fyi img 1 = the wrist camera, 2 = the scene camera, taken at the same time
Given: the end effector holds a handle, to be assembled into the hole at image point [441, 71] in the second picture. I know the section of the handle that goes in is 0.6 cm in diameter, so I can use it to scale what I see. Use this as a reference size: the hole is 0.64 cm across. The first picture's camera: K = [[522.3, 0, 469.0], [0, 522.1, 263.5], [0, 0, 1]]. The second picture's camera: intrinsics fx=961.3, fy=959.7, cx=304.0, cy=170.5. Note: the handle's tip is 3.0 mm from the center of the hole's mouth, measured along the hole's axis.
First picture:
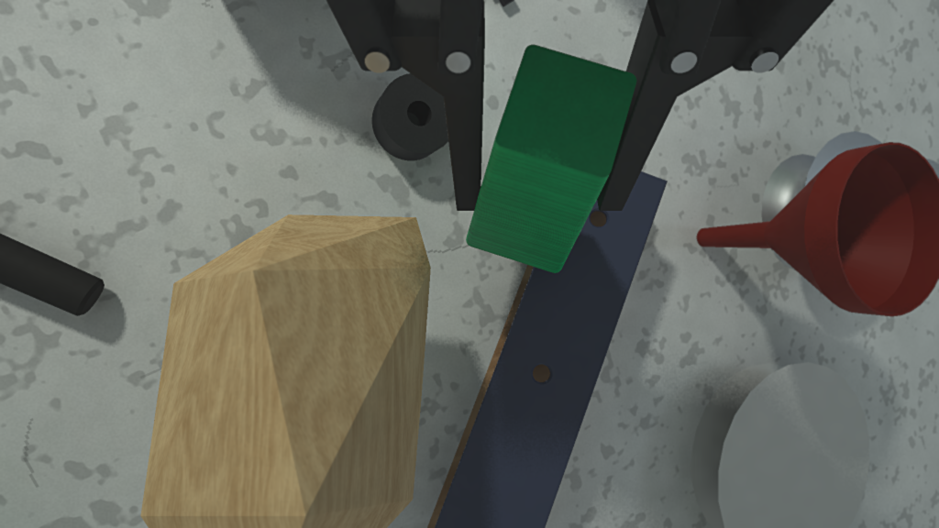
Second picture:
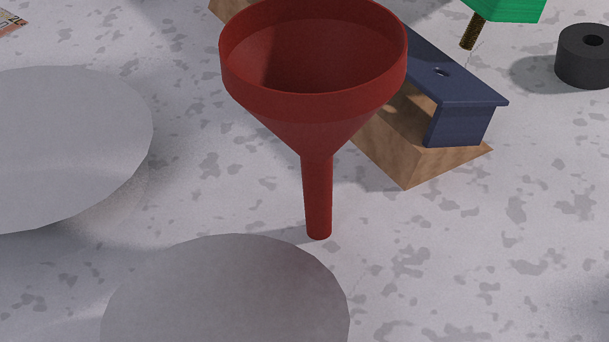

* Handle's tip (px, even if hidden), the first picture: (519, 230)
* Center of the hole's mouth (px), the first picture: (599, 218)
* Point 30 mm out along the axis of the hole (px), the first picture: (622, 197)
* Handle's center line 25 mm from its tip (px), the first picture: (527, 209)
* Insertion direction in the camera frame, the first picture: [0.00, 0.13, 0.99]
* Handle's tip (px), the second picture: (465, 47)
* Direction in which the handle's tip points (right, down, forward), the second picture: [-0.34, 0.80, 0.50]
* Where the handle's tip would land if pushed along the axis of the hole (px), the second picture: (462, 53)
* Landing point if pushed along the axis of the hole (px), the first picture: (518, 232)
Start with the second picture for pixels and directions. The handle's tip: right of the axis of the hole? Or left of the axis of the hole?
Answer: Right
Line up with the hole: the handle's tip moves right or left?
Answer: Left
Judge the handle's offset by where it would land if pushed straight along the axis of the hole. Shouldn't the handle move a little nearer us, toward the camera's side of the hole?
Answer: Yes
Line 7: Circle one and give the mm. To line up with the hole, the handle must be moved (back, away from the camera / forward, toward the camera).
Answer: Forward, toward the camera, 29.8 mm
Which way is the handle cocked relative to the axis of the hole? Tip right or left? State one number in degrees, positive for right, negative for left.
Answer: -4
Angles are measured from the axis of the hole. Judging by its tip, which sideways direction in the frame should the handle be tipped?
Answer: Right
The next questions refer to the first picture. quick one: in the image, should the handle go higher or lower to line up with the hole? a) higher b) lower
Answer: a
